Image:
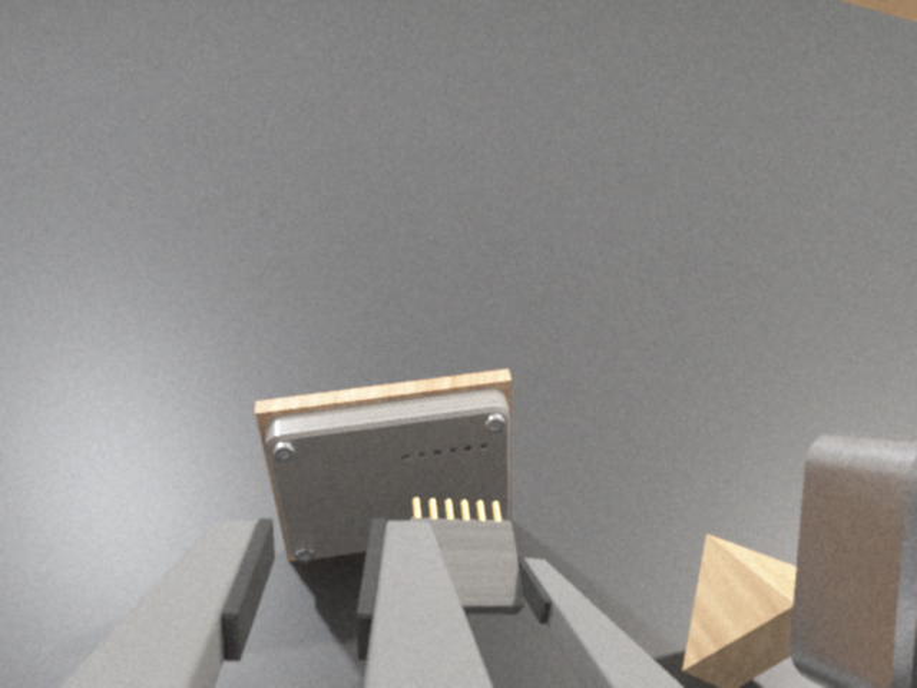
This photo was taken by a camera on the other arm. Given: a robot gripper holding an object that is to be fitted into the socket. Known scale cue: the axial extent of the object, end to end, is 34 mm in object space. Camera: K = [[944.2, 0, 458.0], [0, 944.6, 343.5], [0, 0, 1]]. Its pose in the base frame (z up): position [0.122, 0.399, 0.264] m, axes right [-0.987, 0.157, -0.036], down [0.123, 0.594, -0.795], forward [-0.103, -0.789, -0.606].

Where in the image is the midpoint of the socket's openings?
(445, 452)

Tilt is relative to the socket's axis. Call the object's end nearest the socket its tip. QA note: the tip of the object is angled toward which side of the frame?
Right

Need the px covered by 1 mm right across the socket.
3.1

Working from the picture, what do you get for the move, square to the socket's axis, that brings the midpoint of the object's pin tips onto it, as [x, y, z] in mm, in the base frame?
[0.0, 0.0, 0.0]

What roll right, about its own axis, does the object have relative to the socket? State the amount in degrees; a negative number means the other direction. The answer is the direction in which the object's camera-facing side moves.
18

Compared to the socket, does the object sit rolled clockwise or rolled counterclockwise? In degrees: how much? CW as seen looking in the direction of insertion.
18° clockwise

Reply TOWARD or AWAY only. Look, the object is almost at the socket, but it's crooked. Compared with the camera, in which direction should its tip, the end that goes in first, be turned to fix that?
AWAY

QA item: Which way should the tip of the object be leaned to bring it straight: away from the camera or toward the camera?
The tip should be leaned 16° away from the camera.

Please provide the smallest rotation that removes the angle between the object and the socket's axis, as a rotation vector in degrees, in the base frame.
[17, 0, 3]

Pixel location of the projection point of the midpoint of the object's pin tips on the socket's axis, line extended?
(456, 501)

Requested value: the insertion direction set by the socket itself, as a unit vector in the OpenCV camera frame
[-0.16, -0.59, 0.79]

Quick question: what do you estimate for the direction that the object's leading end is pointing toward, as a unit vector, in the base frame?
[-0.05, -0.96, 0.29]

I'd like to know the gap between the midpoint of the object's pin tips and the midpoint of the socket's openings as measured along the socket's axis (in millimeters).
21.9

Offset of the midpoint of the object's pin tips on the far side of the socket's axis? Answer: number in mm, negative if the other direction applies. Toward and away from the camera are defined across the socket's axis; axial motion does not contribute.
0.0

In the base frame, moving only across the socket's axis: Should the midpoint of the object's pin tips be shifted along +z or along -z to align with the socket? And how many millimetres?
0.0 mm

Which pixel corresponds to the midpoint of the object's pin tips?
(456, 501)

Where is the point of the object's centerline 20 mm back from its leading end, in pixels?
(463, 563)

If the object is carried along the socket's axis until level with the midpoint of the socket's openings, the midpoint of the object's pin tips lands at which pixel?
(445, 452)

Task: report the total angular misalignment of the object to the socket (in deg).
17
